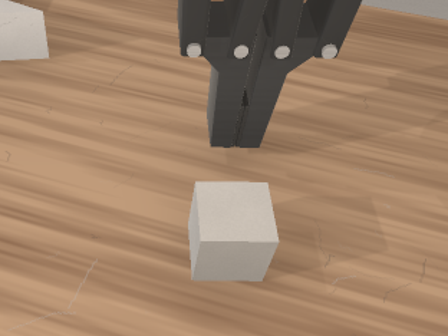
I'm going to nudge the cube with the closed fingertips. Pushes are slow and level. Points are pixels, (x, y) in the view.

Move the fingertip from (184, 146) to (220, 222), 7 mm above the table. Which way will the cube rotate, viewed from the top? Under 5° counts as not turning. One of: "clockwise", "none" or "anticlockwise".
none

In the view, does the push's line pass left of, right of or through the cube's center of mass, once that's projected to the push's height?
Through it

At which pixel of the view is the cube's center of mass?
(229, 232)

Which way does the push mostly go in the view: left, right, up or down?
down
